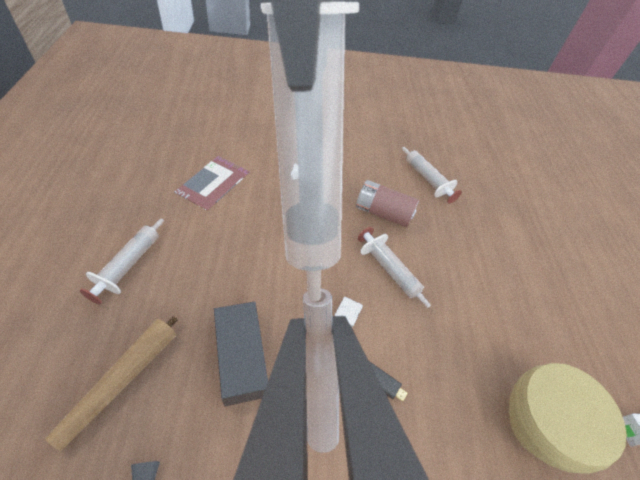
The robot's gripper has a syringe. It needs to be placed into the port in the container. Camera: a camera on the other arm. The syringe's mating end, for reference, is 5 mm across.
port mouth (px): (317, 296)
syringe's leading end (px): (314, 297)
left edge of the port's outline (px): (308, 296)
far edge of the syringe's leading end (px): (314, 293)
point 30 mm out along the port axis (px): (314, 218)
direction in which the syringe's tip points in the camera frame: [0.01, 0.84, 0.54]
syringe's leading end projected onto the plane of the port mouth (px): (314, 301)
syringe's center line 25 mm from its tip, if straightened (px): (311, 231)
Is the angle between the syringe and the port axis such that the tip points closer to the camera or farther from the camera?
farther
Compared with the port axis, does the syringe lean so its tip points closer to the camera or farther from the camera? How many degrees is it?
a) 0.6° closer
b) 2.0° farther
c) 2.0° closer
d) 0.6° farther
b
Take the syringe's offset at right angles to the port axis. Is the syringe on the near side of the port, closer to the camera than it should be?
Yes
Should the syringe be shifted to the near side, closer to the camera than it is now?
No
